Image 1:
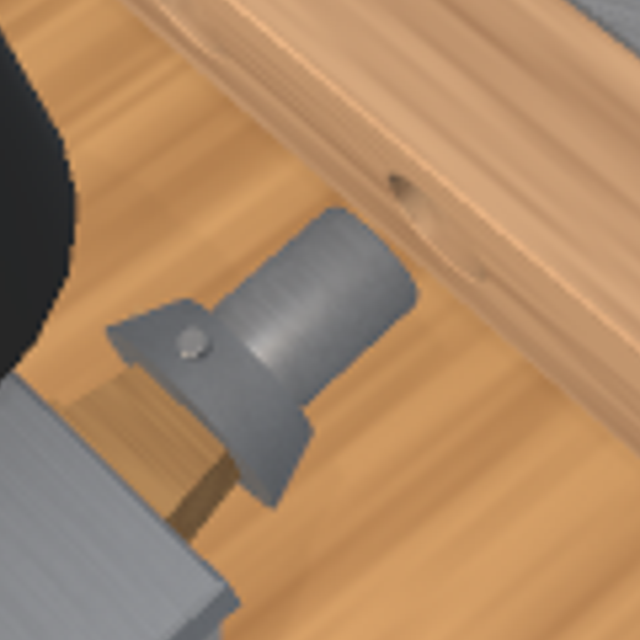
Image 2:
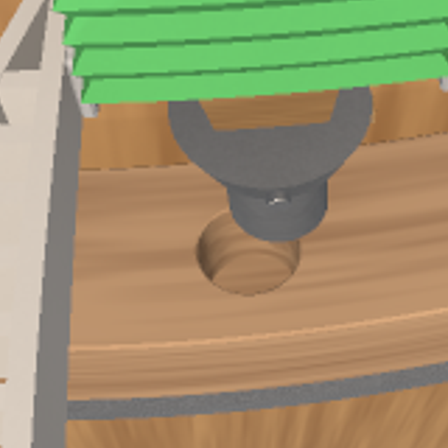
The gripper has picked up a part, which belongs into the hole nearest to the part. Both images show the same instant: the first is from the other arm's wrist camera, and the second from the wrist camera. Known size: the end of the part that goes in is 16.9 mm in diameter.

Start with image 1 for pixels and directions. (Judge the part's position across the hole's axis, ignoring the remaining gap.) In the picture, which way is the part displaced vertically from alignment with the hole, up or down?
Up
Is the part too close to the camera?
No.
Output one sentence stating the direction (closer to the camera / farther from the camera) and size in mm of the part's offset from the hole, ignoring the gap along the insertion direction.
The part is 7.7 mm farther from the camera.
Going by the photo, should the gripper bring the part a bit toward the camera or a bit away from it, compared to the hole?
A bit toward the camera, 7.7 mm.
